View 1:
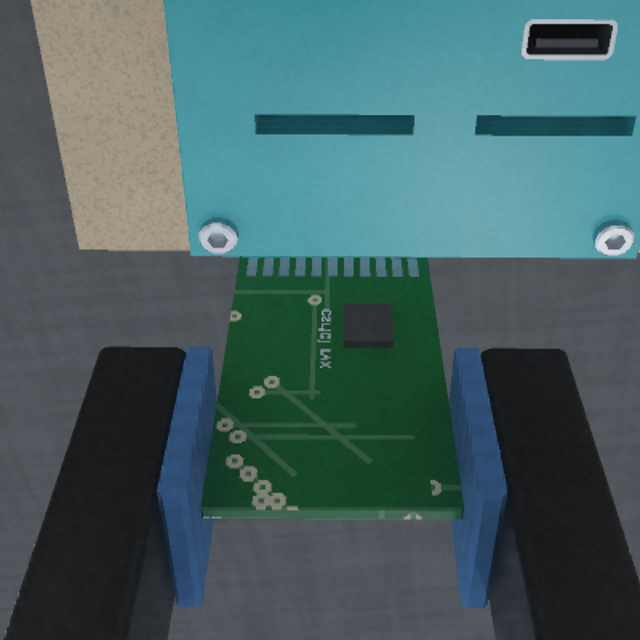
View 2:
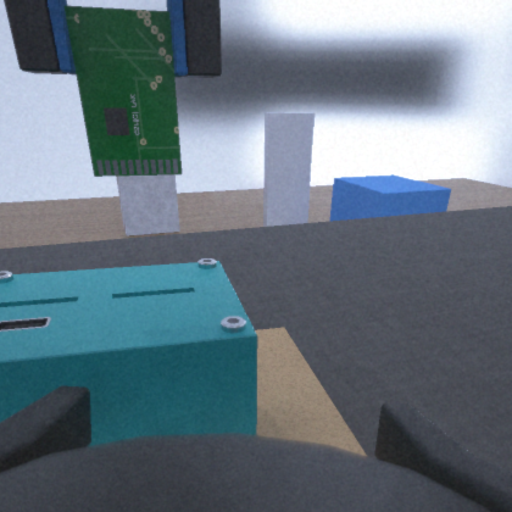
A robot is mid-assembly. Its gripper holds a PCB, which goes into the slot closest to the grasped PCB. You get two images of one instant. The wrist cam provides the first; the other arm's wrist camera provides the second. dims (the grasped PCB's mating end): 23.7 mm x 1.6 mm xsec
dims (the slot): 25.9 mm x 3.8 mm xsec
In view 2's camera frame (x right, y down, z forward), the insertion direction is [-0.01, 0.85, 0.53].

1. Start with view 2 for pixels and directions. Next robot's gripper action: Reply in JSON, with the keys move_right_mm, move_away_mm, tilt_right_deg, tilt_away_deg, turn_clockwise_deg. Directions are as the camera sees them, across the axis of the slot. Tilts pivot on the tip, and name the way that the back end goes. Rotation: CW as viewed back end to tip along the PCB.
{"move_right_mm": 0.0, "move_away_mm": 0.0, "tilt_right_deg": 0, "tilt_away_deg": 0, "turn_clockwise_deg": 0}
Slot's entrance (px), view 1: (334, 124)
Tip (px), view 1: (333, 260)
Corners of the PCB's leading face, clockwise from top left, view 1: (240, 255), (427, 256), (426, 266), (240, 265)
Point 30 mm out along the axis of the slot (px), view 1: (333, 237)
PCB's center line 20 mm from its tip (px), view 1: (333, 379)
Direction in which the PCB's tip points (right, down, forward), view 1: [0.00, -0.52, 0.85]
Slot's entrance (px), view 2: (154, 292)
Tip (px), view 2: (139, 175)
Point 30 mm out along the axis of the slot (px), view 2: (141, 194)
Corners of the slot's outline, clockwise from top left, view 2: (112, 293), (193, 287), (195, 291), (111, 298)
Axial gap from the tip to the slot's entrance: 34.9 mm
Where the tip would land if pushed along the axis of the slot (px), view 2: (154, 292)
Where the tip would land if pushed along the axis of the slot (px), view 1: (334, 124)
